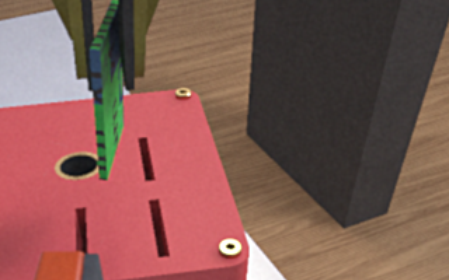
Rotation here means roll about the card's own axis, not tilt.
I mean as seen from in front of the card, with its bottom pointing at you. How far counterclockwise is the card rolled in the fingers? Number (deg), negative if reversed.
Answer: 14
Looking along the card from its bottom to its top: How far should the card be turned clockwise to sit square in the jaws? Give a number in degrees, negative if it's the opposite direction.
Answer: 14
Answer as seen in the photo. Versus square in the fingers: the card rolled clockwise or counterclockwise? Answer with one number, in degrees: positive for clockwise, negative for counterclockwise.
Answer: 14
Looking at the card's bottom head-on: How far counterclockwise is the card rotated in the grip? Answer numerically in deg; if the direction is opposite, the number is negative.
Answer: 14
